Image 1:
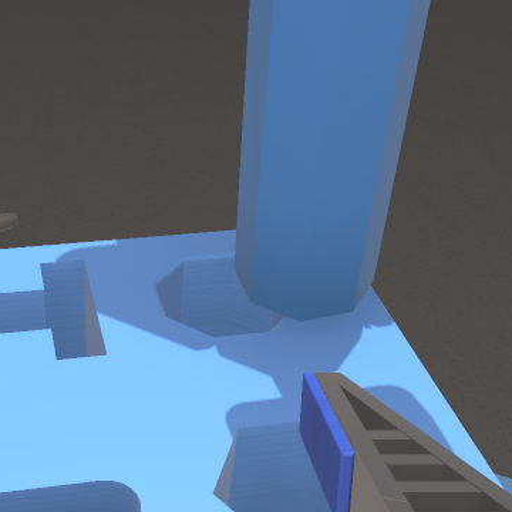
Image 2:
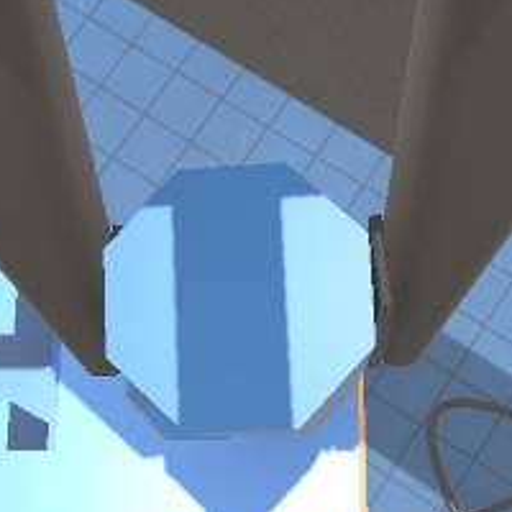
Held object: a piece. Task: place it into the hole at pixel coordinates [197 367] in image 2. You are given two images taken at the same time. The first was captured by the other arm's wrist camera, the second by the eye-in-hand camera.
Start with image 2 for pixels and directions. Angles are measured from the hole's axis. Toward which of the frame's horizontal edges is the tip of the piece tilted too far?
Toward the top edge
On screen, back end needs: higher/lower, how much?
Higher, 6°
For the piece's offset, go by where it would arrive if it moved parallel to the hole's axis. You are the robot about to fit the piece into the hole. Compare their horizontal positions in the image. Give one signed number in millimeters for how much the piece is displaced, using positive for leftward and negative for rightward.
-23 mm
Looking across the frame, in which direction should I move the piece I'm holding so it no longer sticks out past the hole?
To the left.
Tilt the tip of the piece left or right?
Left
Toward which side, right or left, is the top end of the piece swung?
left
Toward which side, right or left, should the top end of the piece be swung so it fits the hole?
right
